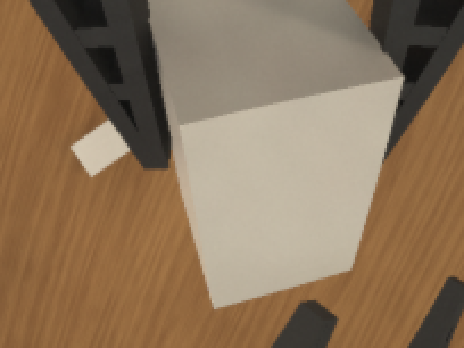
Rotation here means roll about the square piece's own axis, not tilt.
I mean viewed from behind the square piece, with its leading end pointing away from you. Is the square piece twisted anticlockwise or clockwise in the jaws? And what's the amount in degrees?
Anticlockwise, 17°

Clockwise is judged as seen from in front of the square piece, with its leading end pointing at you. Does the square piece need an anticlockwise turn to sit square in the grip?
Yes

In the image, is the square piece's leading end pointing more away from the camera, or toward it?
Away

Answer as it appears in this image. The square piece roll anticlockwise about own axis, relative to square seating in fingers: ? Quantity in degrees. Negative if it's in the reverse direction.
17
